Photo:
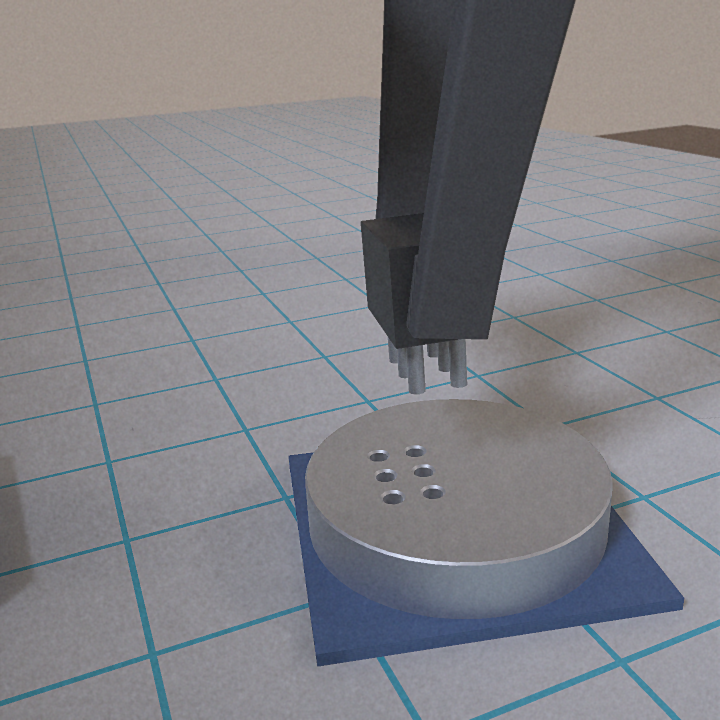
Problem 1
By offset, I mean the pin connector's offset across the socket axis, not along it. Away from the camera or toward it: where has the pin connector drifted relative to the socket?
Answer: Away from it
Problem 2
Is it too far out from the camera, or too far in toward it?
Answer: Too far out from the camera, 2 mm.
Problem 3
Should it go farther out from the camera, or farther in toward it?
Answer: Farther in toward the camera, 2 mm.
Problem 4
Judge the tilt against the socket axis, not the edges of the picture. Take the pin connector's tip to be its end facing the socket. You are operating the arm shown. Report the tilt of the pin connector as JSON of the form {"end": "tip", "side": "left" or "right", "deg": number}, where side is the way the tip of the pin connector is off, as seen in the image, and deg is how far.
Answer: {"end": "tip", "side": "right", "deg": 2}
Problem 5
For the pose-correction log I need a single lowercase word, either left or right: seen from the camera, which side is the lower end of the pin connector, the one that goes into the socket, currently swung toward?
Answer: right
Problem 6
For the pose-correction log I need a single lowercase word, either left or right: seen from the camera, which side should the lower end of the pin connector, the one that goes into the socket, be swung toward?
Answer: left
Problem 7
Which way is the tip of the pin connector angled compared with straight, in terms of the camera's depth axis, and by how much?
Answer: Toward the camera, 2°
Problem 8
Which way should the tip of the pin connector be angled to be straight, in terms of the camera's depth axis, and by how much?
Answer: Away from the camera, 2°
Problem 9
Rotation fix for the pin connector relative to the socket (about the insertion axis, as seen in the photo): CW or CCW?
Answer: CW
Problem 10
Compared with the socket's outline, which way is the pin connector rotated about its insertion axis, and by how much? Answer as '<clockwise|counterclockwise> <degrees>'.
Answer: counterclockwise 2
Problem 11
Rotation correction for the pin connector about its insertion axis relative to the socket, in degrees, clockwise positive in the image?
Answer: +2
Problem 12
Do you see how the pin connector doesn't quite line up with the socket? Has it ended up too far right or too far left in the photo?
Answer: It's ended up too far right.
